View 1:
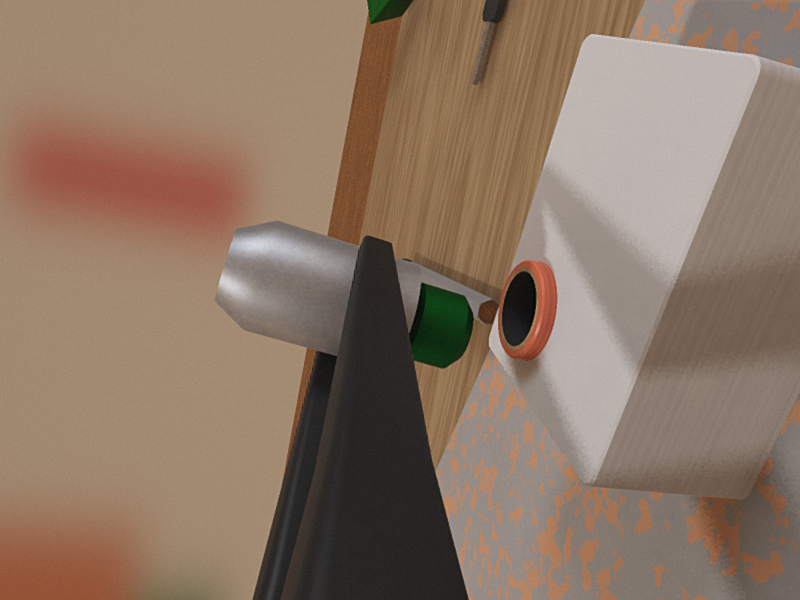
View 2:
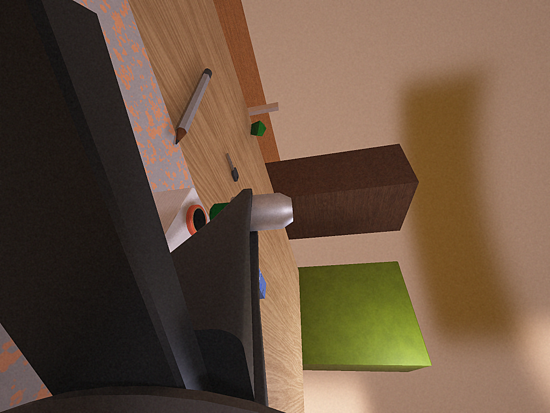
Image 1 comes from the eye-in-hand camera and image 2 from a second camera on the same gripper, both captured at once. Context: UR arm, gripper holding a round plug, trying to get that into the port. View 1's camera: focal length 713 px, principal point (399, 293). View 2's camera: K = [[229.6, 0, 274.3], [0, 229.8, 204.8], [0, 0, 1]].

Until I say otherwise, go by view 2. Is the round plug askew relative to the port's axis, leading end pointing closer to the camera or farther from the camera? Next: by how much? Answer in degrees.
8 degrees closer

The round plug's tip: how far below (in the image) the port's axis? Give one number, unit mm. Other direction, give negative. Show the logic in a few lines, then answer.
Leading end at (212, 216), port at (199, 220)
Gap along the axis ≈ 12.9 mm
Pushed straight in, it lands at (193, 218)
Its miss has a component of 2.5 px up in the image
Scale that way ≈ 1.52 px/mm
Offset = 2.5 / 1.52 = 1.6 mm
=> -1.6

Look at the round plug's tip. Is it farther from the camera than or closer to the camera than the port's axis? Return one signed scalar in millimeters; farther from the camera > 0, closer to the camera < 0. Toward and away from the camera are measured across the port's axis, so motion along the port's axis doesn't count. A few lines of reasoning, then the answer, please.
View 2: leading end at (212, 216), port at (199, 220)
View 1: leading end at (462, 334), port at (518, 308)
Let g be the gap along the axis, d the offset away from view 2's camera, and s the offset downward in view 2
s ≈ -1.7 mm
In view 2 it looks 7.7 mm out along the axis: 0.88 g + 0.48 d = 7.7
In view 1 it looks 7.3 mm across the axis (down is positive): -0.87 d - 0.49 s = 7.3
Solving: g = 12.8 mm, d = -7.4 mm
=> -7.4

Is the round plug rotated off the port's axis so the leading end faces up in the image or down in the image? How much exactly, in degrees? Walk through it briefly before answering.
Leading end at (212, 216)
50 mm back along its center line: (291, 209)
If it were straight, that would be at (290, 208)
The difference has a component of 1.5 px down in the image
At about 1.64 px/mm, that's 1.5 / 1.64 = 0.9 mm
Its rear end leans asin(0.9 / 50) = 1° that way, so its leading end points up in the image
=> 1 degree up

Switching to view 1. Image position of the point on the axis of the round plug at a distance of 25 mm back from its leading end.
(350, 301)

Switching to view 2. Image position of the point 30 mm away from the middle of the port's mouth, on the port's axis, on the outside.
(242, 216)

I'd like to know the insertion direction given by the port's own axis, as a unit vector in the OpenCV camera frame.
[-0.98, 0.11, 0.18]

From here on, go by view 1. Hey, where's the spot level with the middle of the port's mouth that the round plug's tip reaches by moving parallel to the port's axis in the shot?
(517, 342)

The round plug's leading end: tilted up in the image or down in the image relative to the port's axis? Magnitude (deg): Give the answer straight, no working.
8 degrees down

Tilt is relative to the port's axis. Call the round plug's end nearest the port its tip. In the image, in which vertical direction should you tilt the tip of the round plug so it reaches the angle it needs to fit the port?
Up

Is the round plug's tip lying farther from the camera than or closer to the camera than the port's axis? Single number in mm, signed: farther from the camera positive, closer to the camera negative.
-2.1

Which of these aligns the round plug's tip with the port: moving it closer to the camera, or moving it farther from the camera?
farther
